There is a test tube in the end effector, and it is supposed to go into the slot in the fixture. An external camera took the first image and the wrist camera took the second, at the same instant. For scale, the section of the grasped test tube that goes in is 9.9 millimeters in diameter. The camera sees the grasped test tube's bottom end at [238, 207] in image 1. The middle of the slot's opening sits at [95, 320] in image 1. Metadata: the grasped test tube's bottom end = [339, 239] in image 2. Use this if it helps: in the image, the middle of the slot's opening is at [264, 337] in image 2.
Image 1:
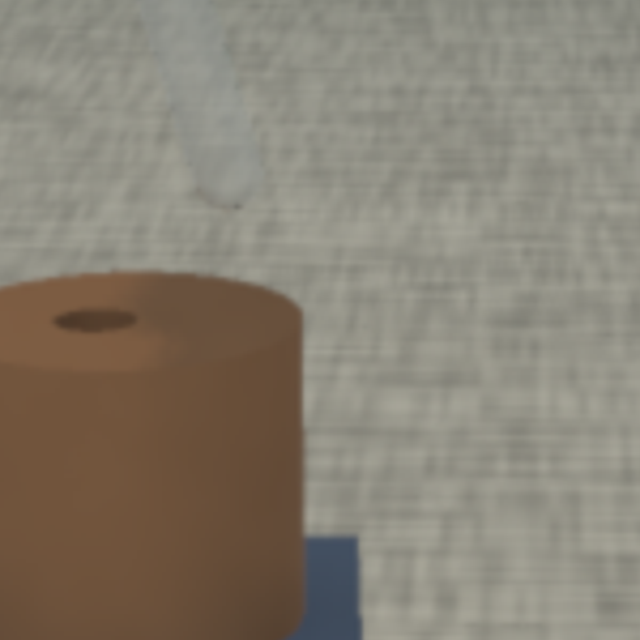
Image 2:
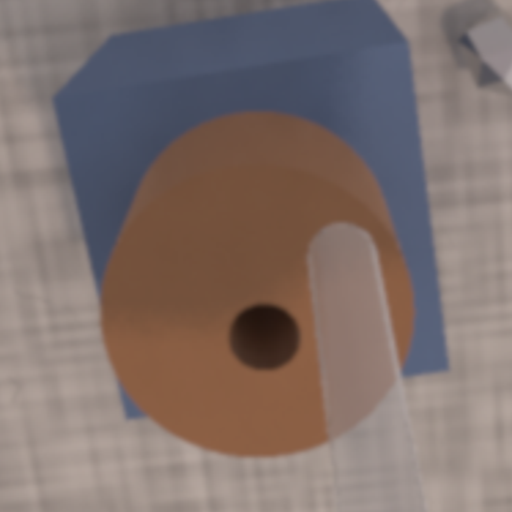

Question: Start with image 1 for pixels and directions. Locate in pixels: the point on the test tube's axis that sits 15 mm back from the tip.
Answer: [206, 104]

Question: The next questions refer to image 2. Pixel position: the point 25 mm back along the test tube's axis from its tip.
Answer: [355, 341]

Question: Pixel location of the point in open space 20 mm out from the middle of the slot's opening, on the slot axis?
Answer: [264, 384]

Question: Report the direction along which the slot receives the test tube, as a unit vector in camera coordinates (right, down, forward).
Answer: [-0.03, -0.35, 0.93]

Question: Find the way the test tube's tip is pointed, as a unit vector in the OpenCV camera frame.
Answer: [-0.07, -0.60, 0.80]

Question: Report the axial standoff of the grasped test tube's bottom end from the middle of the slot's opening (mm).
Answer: 20.1 mm

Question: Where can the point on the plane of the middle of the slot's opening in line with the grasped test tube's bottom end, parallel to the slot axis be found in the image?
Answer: [333, 204]

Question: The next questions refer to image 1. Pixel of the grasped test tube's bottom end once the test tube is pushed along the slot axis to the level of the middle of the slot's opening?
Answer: [239, 347]

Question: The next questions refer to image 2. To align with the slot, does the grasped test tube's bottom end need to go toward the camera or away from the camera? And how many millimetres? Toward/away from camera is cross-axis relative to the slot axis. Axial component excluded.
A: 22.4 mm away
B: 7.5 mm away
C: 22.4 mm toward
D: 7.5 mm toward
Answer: A

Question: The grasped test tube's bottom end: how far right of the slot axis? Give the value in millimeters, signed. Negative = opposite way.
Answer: 12.7

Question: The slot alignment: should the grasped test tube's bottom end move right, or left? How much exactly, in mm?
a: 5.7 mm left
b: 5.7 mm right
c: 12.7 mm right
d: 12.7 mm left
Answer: d

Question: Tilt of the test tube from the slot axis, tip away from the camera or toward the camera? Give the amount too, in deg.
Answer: toward, 15.9°

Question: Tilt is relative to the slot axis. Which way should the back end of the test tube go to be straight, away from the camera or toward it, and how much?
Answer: Toward the camera, 15.9 degrees.

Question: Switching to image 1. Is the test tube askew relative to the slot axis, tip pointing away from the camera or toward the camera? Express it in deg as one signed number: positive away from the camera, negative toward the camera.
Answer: -1.0
